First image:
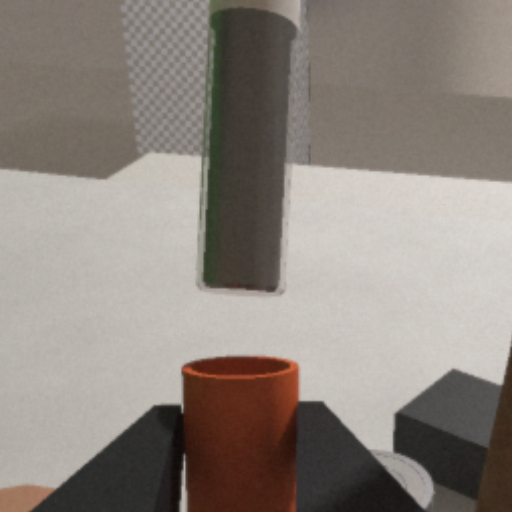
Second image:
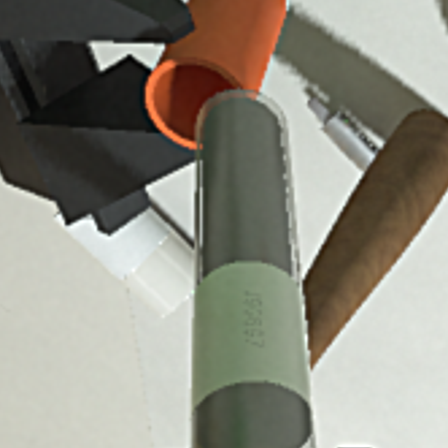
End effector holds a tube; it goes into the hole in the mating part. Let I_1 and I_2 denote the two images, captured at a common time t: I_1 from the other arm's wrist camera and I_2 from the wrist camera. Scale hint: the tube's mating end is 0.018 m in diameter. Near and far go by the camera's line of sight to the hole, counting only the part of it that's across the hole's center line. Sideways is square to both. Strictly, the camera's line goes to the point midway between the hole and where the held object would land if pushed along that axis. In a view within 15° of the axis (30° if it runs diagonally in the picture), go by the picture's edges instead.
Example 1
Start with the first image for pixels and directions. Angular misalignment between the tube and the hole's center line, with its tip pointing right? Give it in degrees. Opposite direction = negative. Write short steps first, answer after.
Tip at [240, 292]
50 mm back along its center line: [253, 46]
If it were straight, that would be at [235, 31]
The difference has a component of 17.6 px right
At about 5.17 px/mm, that's 17.6 / 5.17 = 3.4 mm
Its tail end leans asin(3.4 / 50) = 4° that way, so its tip points left
Answer: -4

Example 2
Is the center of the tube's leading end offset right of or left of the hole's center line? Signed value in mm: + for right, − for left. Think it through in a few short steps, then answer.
Tip at [240, 292], hole at [241, 366]
Gap along the axis ≈ 12.7 mm
Pushed straight in, it lands at [242, 354]
Its miss has a component of 1.4 px right
Scale that way ≈ 5.12 px/mm
Offset = 1.4 / 5.12 = 0.3 mm
Answer: 0.3

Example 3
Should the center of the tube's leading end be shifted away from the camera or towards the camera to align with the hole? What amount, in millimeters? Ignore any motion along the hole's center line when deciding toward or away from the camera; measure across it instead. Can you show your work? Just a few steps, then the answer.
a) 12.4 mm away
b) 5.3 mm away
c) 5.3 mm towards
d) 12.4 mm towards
The first image: tip at [240, 292], hole at [241, 366]
The second image: tip at [242, 126], hole at [198, 105]
Let g be the gap along the axis, d the offset away from the first image's camera, and s the offset to the right in the first image
s ≈ 0.3 mm
In the first image it looks 14.9 mm out along the axis: 0.98 g + 0.19 d = 14.9
In the second image it looks 9.4 mm across the axis (right is positive): 0.74 d + 0.68 s = 9.4
Solving: g = 12.8 mm, d = 12.4 mm
Answer: d

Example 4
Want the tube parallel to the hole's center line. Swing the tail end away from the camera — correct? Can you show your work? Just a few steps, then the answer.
If it were straight, the tube would be seen about 84° from end-on
It's seen about 95° from end-on
Its tail end leans 95 - 84 = 11° away from the camera, so its tip points towards the camera
Answer: no

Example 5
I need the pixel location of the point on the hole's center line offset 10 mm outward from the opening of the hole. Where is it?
[239, 314]

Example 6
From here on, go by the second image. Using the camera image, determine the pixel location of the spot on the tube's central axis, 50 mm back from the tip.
[248, 289]

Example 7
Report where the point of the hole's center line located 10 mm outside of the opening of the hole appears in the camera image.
[187, 130]

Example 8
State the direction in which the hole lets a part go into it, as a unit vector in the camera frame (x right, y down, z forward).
[0.05, -0.70, 0.72]

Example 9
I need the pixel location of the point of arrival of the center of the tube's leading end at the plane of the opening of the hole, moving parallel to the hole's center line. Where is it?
[253, 94]

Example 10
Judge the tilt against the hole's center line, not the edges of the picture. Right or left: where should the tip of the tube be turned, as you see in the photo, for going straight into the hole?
right
